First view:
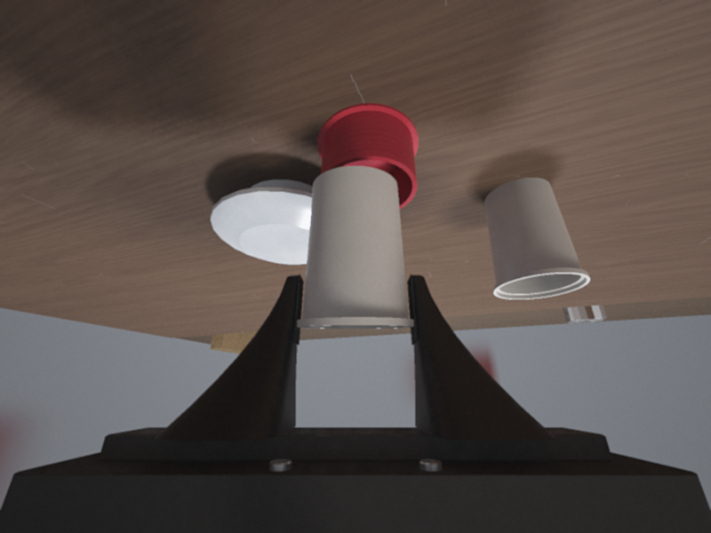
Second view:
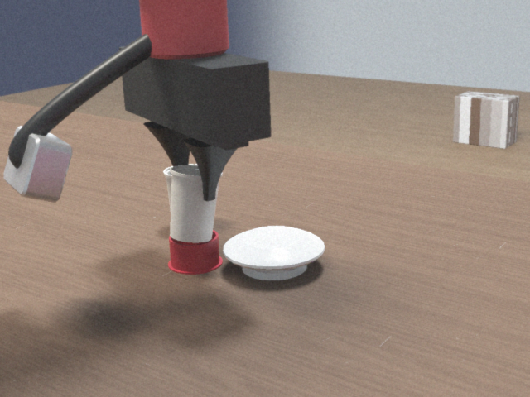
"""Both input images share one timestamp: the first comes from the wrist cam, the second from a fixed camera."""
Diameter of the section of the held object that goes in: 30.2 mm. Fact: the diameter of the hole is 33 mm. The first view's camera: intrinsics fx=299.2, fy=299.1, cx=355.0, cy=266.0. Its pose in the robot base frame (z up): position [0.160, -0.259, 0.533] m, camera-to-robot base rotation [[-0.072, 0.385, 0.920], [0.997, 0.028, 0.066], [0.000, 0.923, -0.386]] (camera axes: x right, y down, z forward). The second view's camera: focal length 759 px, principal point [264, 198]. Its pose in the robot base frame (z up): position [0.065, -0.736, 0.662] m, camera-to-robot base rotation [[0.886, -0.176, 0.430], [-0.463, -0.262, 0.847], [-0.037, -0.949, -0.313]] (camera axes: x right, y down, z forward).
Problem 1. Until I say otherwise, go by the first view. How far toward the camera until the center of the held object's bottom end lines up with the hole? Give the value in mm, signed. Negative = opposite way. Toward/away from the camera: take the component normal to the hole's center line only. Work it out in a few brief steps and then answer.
The first view: tip at [355, 189], hole at [368, 191]
The second view: tip at [190, 236], hole at [193, 236]
Let g be the gap along the axis, d the offset away from the first view's camera, and s the offset to the right in the first view
s ≈ -4.9 mm
In the first view it looks -0.8 mm out along the axis: 0.8 g + 0.6 d + 0.02 s = -0.8
In the second view it looks -2.0 mm across the axis (right is positive): 0.89 d - 0.45 s = -2.0
Solving: g = 2.7 mm, d = -4.7 mm
Answer: -4.7

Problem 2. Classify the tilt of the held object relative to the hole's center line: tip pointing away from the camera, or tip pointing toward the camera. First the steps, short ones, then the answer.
Tip at [355, 189]
30 mm back along its center line: [355, 270]
If it were straight, that would be at [355, 265]
The difference has a component of 5.7 px away from the camera
At about 1.16 px/mm, that's 5.7 / 1.16 = 4.9 mm
Its tail end leans asin(4.9 / 30) = 9° that way, so its tip points toward the camera
Answer: Toward

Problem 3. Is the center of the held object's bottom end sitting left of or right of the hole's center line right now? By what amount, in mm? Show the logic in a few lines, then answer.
Tip at [355, 189], hole at [368, 191]
Gap along the axis ≈ 2.6 mm
Pushed straight in, it lands at [355, 183]
Its miss has a component of 13.3 px left
Scale that way ≈ 2.7 px/mm
Offset = 13.3 / 2.7 = 4.9 mm
Answer: Left, 4.9 mm
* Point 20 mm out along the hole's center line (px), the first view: [369, 237]
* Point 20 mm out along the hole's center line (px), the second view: [191, 210]
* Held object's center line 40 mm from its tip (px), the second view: [195, 182]
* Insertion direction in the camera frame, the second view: [0.04, 0.95, 0.31]
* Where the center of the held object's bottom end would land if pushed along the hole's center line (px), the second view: [191, 239]

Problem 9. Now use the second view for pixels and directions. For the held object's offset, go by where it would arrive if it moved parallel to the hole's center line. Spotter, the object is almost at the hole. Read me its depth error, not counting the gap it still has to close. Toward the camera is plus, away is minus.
+6.5 mm
